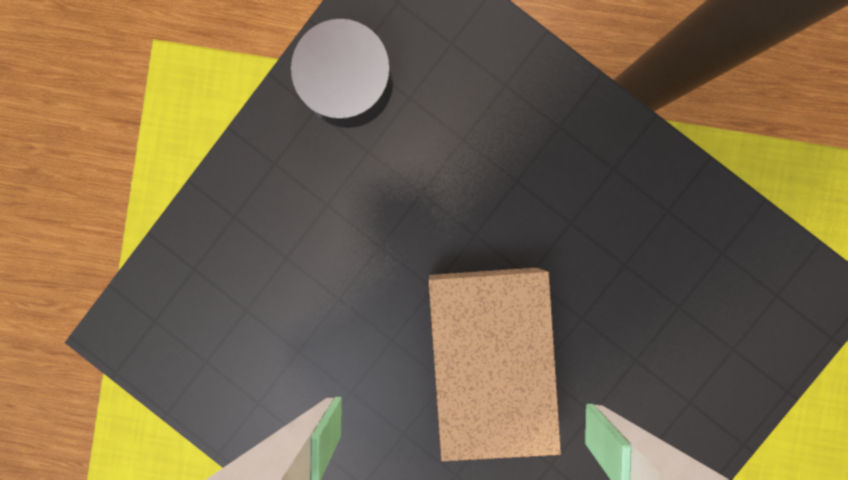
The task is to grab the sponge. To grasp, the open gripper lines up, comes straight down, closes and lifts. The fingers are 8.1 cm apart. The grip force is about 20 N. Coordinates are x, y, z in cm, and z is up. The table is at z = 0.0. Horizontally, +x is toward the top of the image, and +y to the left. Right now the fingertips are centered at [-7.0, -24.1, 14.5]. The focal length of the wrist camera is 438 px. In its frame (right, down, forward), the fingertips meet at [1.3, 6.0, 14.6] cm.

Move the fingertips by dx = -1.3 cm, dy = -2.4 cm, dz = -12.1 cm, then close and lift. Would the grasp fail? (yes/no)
no

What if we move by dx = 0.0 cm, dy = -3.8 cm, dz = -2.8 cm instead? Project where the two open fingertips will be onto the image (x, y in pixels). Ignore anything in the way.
[452, 387] and [658, 393]
